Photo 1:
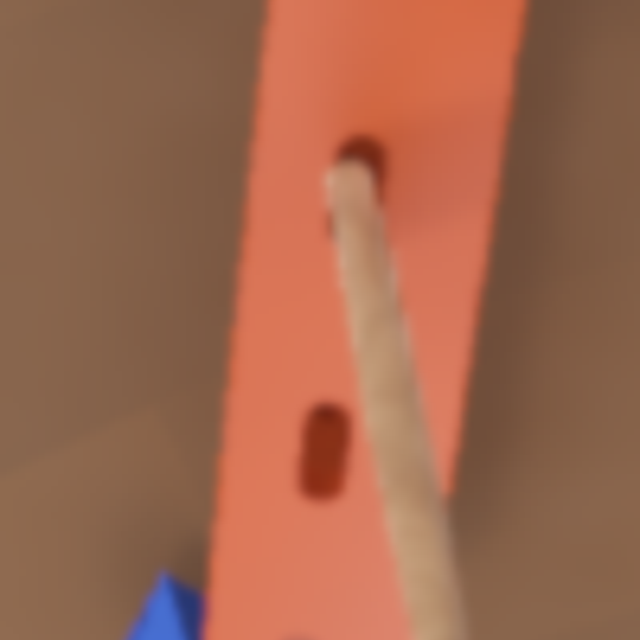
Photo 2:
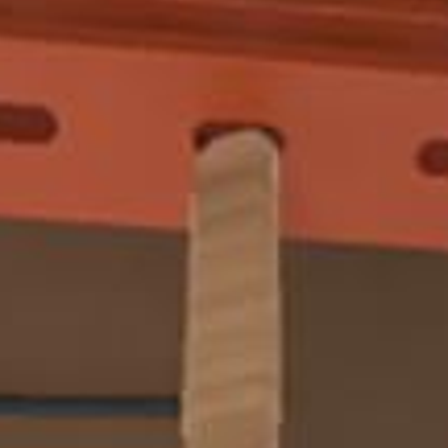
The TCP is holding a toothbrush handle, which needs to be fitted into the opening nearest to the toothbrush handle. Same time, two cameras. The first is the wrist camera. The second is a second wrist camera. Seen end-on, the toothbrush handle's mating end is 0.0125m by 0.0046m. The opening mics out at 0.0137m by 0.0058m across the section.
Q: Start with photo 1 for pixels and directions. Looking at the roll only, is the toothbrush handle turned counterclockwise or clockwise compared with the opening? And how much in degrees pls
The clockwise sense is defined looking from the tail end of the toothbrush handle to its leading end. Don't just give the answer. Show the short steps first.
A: Across its leading end, its midline runs from (343, 201) to (368, 195)
Matched to the opening, that would run from (343, 197) to (368, 199)
So it's rolled about 22° counterclockwise
Final answer: 22° counterclockwise

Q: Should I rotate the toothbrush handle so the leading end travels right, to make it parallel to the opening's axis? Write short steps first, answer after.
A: Leading end at (356, 198)
50 mm back along its center line: (400, 433)
If it were straight, that would be at (327, 429)
The difference has a component of 73.0 px right
At about 11.53 px/mm, that's 73.0 / 11.53 = 6.3 mm
Its tail end leans asin(6.3 / 50) = 7° that way, so its leading end points left
Final answer: yes
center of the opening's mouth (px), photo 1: (357, 192)
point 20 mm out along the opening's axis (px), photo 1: (347, 272)
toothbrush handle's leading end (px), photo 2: (235, 142)
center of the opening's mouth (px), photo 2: (238, 141)
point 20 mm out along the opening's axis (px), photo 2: (238, 213)
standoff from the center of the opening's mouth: 0.4 mm
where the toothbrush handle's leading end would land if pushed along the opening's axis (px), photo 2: (235, 141)
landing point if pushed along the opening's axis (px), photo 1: (356, 196)
